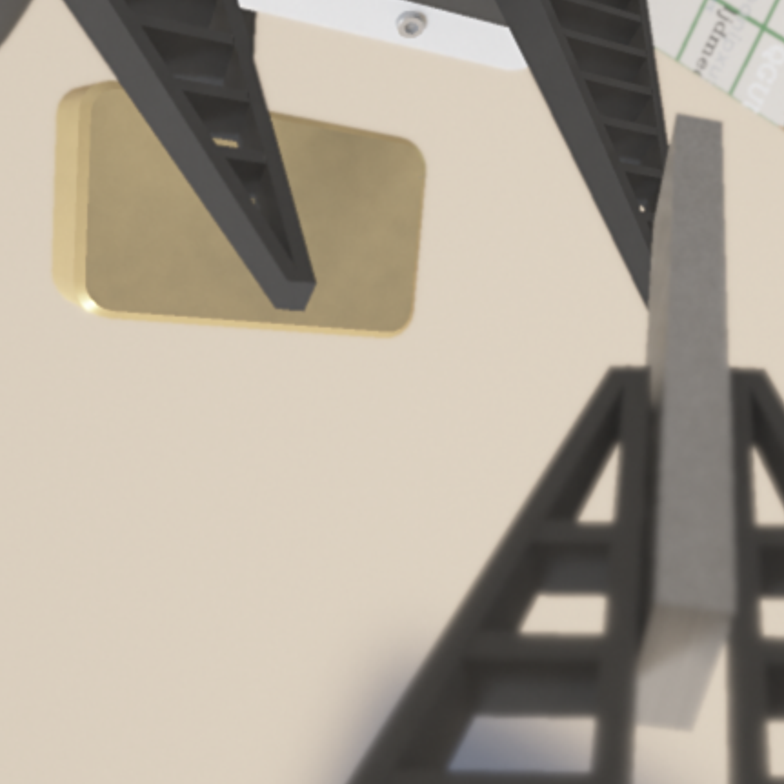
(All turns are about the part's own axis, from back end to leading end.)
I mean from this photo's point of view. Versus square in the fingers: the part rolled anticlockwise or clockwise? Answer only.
Clockwise
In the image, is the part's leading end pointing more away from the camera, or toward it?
Away
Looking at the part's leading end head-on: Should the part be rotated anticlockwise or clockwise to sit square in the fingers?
Clockwise
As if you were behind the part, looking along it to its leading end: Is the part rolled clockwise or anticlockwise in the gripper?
Clockwise
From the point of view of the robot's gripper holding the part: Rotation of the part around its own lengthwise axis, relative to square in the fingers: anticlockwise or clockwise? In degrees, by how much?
Clockwise, 10 degrees
